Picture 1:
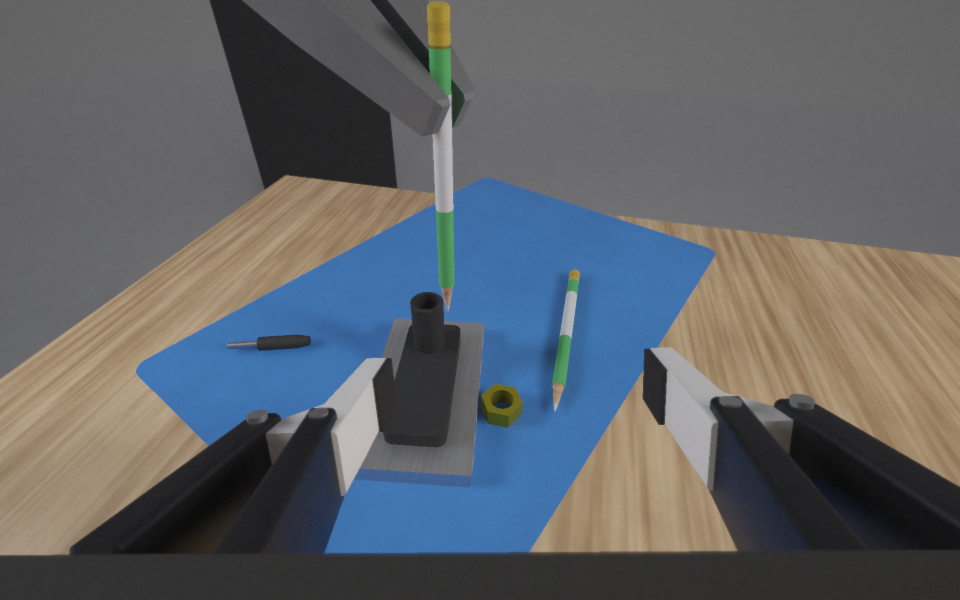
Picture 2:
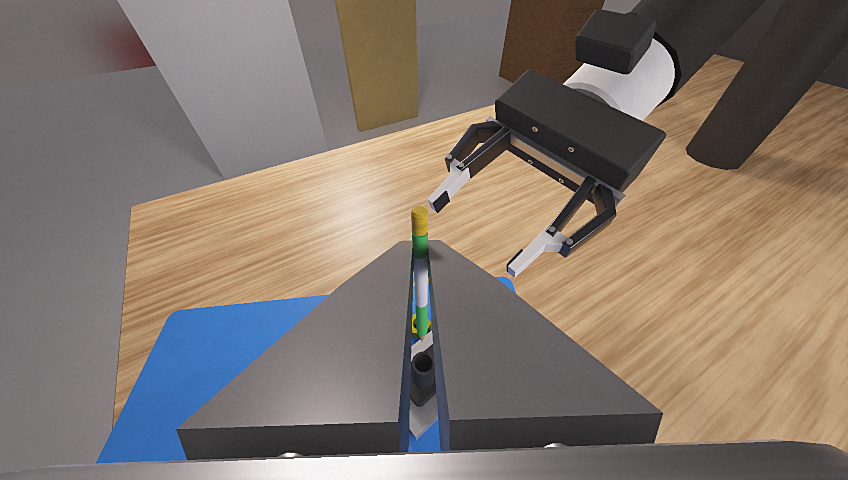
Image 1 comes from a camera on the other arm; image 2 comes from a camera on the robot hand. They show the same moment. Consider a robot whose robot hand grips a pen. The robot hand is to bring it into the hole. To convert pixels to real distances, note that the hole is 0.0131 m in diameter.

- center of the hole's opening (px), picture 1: (426, 301)
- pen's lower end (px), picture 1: (447, 311)
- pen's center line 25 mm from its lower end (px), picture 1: (446, 270)
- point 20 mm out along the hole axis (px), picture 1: (424, 269)
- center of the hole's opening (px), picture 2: (423, 362)
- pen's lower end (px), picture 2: (422, 342)
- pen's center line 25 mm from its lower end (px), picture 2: (421, 326)
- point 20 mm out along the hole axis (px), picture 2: (423, 351)
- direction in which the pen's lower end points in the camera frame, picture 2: [0.00, 0.66, 0.75]
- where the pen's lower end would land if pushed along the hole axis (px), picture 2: (422, 343)
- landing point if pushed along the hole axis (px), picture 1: (447, 313)

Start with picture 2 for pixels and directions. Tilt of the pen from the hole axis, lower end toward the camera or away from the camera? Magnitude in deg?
0 degrees

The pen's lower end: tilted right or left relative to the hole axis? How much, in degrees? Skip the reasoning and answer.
0 degrees

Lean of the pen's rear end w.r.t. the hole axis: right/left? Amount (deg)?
0 degrees

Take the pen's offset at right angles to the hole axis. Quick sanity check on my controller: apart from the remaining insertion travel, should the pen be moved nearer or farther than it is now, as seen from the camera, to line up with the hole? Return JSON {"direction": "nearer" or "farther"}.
{"direction": "nearer"}

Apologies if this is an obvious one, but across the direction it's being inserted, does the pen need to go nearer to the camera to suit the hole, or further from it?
nearer
